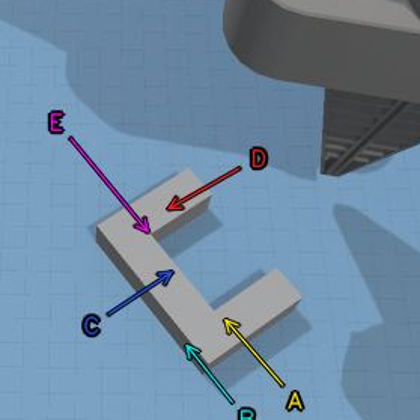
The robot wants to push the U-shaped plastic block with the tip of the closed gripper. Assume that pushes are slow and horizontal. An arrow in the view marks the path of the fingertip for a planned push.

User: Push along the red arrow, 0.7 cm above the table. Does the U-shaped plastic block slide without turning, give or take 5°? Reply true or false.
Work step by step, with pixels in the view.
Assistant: The push goes from [239, 168] to [168, 208].
In the view, it goes mostly left.
The center of mass is at [186, 274].
The push's line passes above the center of mass.
Pushing left, above the center of mass, turns it counterclockwise.
Answer: false
